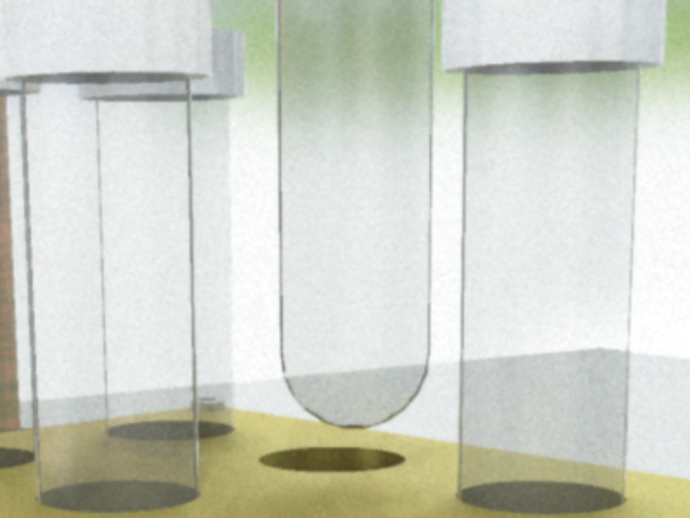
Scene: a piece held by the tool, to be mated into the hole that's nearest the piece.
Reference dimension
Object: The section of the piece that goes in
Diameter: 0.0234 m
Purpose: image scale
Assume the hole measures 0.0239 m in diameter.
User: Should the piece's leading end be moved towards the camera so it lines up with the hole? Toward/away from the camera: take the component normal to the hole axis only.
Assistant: No
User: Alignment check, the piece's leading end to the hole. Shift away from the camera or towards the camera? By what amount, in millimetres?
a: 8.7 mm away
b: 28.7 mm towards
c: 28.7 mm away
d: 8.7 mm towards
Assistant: a
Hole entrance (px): (332, 459)
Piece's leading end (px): (354, 427)
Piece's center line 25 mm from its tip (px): (354, 265)
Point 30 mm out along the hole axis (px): (331, 273)
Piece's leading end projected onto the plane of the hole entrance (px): (354, 468)
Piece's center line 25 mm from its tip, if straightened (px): (354, 265)
